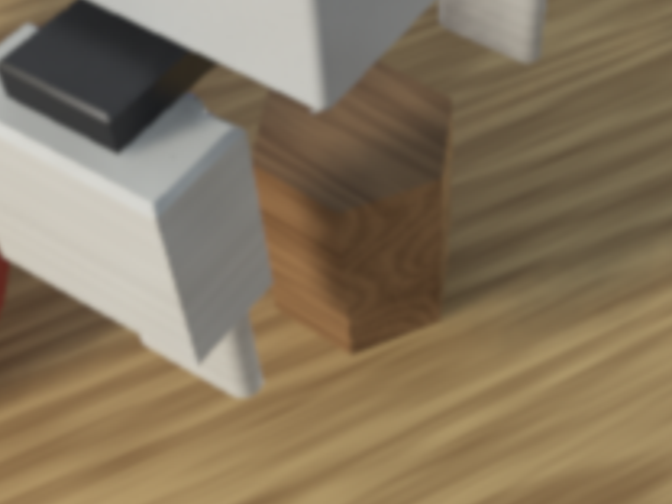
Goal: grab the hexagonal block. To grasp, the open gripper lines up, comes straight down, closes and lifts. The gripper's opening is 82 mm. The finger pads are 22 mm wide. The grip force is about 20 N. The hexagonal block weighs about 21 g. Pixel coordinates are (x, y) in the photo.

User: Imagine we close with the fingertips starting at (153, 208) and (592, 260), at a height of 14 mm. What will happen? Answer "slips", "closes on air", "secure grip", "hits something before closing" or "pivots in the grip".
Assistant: secure grip
